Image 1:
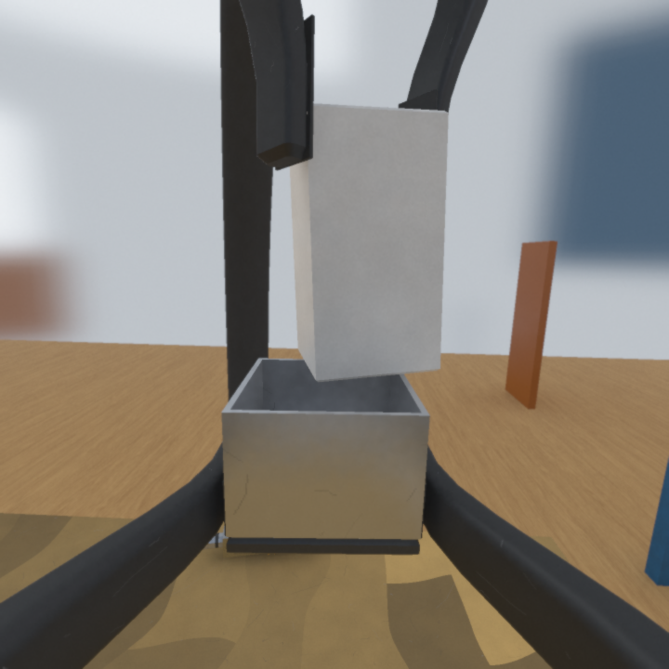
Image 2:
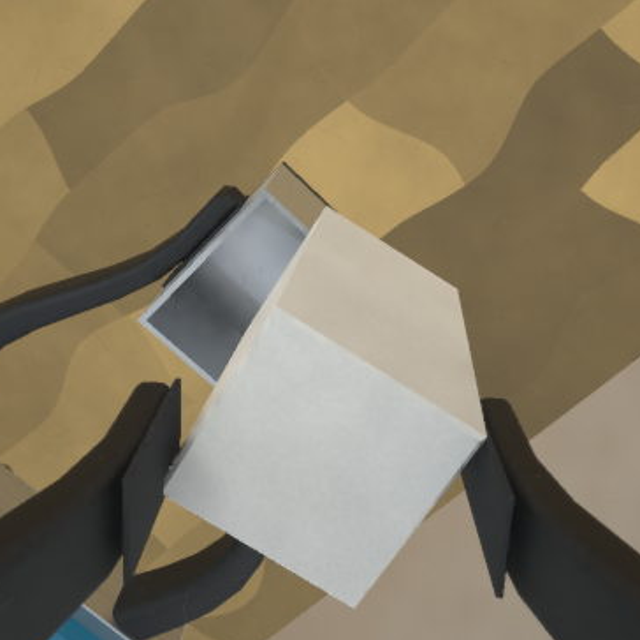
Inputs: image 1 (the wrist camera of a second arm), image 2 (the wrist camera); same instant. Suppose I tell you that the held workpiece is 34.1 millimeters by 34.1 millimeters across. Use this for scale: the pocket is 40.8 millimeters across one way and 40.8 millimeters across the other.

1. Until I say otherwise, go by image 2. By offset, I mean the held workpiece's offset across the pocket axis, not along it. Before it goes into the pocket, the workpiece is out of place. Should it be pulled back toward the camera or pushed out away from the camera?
Pushed out
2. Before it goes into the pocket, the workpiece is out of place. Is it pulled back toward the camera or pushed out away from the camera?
Pulled back
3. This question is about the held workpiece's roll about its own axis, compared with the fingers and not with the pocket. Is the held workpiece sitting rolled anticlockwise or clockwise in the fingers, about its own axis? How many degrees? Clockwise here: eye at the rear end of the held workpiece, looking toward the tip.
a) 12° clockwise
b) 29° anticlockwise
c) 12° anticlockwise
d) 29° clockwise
d
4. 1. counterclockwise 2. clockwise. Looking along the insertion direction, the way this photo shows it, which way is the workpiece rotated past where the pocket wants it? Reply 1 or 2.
1
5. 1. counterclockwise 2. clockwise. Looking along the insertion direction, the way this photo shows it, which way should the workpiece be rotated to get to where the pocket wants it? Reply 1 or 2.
2
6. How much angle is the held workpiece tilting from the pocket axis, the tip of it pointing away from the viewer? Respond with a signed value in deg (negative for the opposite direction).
1
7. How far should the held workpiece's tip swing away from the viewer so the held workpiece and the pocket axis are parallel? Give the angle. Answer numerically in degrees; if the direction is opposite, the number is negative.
-1
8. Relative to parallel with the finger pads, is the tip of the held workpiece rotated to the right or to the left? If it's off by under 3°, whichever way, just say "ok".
Right
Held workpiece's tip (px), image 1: [361, 360]
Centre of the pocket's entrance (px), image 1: [326, 381]
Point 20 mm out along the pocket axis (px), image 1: [328, 305]
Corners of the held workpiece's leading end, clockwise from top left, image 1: [300, 351], [392, 344], [436, 370], [318, 382]
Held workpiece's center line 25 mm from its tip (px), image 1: [360, 277]
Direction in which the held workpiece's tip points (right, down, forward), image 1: [0.02, 0.98, 0.21]
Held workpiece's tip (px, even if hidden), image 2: [350, 307]
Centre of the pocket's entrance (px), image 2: [270, 320]
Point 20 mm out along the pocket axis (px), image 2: [257, 359]
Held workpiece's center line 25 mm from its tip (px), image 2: [341, 353]
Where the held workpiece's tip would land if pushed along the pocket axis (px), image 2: [351, 305]
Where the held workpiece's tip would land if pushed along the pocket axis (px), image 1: [361, 365]
